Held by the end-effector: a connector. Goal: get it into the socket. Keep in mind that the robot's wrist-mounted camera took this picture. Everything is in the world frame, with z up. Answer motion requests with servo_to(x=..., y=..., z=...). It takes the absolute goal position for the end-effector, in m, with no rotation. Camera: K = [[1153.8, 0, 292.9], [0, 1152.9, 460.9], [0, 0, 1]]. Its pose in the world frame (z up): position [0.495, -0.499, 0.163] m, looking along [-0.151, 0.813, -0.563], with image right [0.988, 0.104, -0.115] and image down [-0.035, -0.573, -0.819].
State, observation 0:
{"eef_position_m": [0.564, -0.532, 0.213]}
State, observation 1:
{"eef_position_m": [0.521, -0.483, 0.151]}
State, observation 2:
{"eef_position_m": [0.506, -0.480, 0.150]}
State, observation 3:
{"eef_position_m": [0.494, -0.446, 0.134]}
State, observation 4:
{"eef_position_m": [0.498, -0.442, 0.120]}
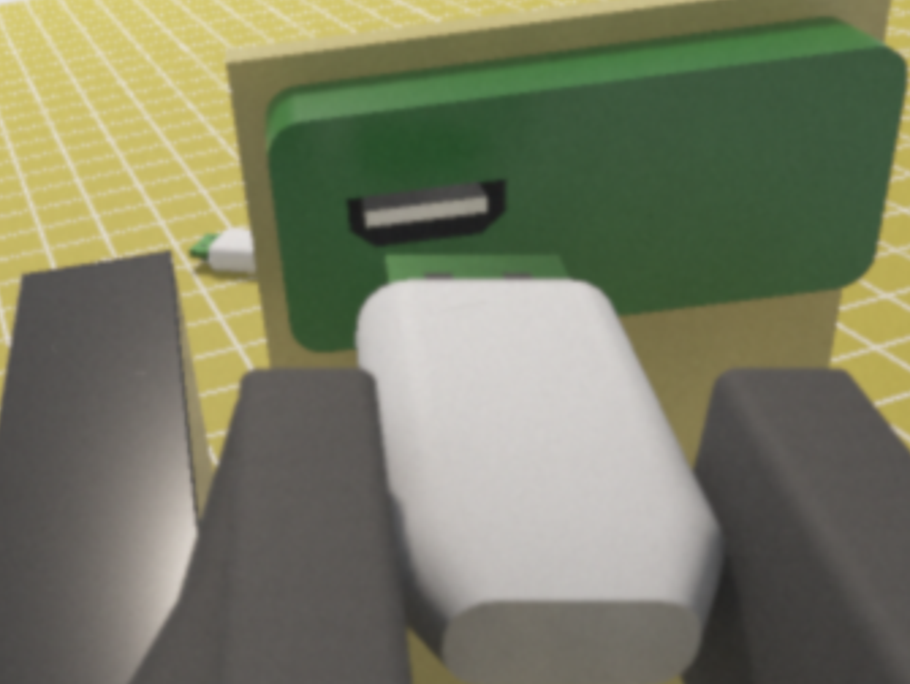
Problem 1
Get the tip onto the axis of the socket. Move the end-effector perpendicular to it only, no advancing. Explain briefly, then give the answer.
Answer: Now at [0.498, -0.442, 0.120]
Move by [-0.001, 0.000, 0.000]
x: 0.498 - 0.001 = 0.497
y: -0.442 + 0.000 = -0.442
z: 0.120 + 0.000 = 0.120
Answer: servo_to(x=0.497, y=-0.442, z=0.120)
